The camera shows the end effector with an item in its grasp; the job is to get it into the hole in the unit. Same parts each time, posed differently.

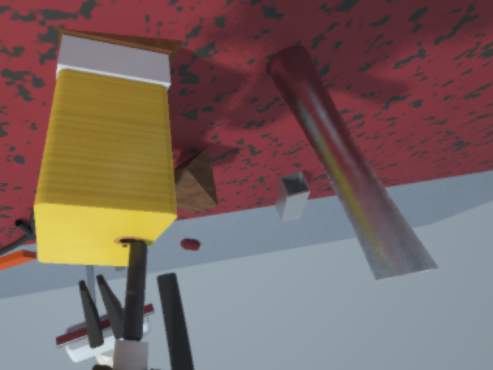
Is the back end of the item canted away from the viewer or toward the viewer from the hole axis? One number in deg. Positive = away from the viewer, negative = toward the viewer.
0

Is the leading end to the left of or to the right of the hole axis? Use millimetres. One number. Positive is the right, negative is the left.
3.7

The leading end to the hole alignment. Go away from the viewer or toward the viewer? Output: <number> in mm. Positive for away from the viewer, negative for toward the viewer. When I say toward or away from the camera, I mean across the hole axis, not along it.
-0.5

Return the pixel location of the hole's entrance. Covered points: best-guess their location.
x=128, y=240

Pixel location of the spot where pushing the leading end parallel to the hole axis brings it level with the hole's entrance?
x=139, y=241

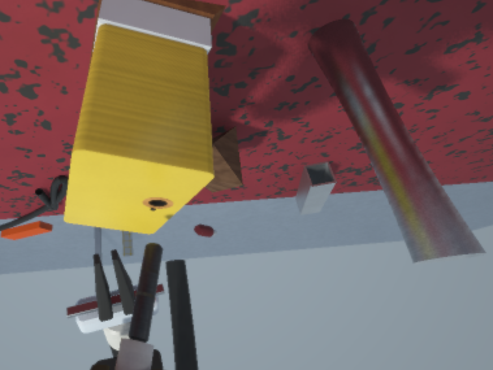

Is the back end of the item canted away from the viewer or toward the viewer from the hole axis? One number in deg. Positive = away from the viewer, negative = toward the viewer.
-4

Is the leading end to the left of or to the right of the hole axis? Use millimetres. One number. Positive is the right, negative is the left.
-0.5

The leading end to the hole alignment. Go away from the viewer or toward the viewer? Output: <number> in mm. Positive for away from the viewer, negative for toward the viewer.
-9.3

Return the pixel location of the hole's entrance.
x=157, y=203

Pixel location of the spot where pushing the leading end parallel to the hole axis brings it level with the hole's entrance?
x=156, y=212

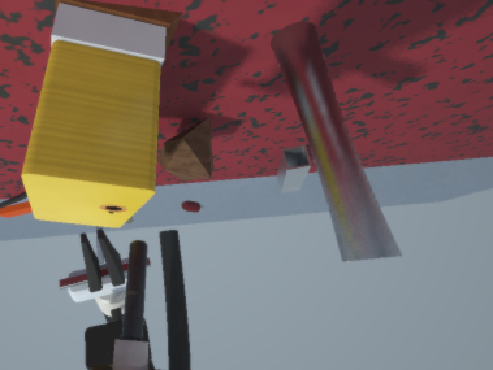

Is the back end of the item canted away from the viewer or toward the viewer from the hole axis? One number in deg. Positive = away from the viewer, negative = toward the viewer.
-8

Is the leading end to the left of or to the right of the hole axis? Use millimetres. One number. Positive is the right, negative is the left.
10.2

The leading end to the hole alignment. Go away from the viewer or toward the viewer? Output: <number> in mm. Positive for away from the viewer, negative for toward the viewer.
3.5

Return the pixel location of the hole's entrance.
x=113, y=208

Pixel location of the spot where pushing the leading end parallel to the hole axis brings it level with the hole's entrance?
x=141, y=208
